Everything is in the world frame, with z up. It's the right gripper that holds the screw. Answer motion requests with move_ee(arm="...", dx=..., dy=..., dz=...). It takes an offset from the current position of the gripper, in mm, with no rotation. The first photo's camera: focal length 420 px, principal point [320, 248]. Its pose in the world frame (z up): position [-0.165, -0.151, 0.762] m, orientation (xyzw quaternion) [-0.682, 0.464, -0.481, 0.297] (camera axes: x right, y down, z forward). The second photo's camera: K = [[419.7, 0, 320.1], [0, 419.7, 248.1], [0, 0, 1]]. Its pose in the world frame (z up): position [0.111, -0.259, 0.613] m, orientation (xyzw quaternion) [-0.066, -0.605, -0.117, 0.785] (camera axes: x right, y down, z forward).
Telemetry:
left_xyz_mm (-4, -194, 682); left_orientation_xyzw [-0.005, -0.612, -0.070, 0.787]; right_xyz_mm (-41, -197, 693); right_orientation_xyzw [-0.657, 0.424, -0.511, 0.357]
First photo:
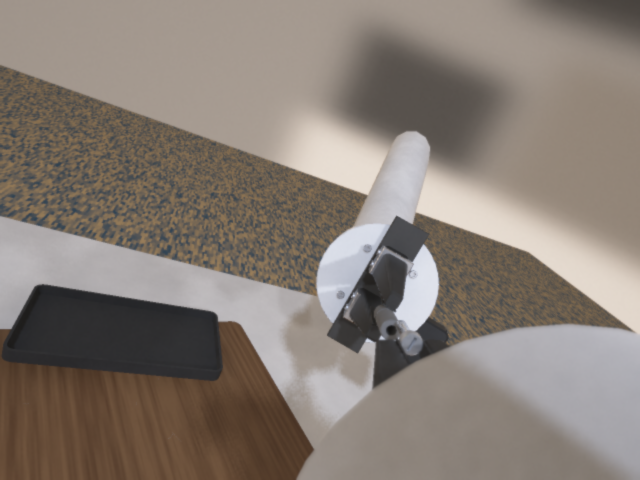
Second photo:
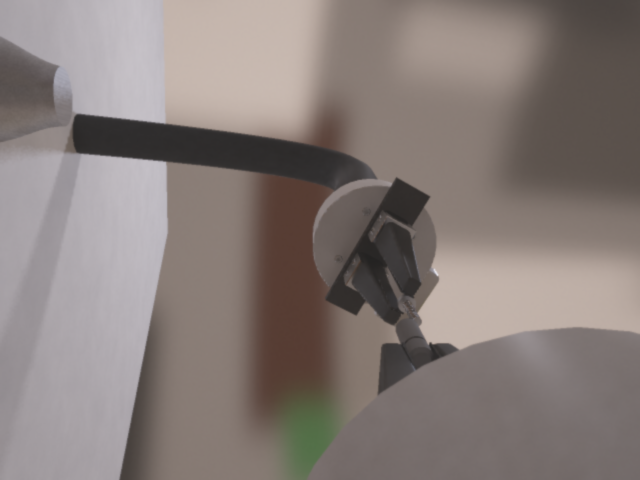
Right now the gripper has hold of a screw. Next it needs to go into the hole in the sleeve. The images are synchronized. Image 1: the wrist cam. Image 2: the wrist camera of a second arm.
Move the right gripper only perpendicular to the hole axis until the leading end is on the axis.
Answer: move_ee(arm="right", dx=-1, dy=2, dz=-4)
